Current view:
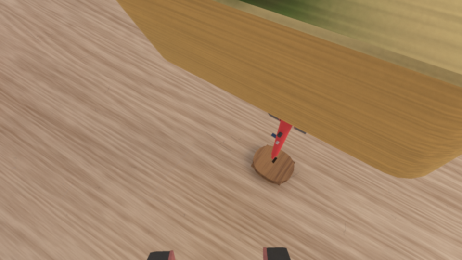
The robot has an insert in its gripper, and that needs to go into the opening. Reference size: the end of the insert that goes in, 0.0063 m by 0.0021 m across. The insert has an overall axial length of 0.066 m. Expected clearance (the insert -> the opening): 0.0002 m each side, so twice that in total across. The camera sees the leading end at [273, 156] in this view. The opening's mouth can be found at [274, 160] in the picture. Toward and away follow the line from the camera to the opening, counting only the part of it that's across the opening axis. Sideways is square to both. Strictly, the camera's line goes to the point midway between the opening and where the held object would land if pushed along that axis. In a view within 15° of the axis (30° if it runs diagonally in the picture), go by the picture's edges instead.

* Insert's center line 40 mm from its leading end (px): [283, 131]
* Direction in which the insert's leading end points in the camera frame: [-0.03, 0.50, 0.87]
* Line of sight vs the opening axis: 26 deg
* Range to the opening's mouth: 24.6 cm
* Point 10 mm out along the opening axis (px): [276, 155]
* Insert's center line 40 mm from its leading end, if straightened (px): [282, 131]
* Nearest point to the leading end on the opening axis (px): [278, 150]
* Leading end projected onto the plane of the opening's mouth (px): [270, 165]
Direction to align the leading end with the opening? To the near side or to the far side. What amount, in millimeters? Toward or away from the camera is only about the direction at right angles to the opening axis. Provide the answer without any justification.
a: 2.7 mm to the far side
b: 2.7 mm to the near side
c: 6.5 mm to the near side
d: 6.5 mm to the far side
d
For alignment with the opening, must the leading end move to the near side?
No
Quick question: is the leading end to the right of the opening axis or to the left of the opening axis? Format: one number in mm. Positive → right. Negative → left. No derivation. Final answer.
-1.6
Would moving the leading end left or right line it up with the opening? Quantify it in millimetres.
Right, 1.6 mm
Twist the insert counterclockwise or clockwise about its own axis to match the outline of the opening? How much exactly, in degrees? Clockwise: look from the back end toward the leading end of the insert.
Can't tell exactly from this view: somewhere between 6 deg clockwise and 30 deg counterclockwise. I'd look again from closer, or from another side.
